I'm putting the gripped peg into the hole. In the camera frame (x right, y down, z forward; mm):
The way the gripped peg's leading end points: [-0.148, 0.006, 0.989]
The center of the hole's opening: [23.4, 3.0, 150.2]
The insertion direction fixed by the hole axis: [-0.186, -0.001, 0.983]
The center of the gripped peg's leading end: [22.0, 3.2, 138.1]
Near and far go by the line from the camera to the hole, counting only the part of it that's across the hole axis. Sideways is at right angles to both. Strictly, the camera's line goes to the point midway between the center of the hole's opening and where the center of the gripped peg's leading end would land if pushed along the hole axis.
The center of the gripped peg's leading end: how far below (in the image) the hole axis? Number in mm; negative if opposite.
0.4
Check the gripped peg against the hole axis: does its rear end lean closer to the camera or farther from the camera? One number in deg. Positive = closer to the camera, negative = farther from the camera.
2
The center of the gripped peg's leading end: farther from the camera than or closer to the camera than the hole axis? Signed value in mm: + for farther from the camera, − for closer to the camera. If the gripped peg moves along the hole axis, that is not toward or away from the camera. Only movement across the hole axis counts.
-3.6
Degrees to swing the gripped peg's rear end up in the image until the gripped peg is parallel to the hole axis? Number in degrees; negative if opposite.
0
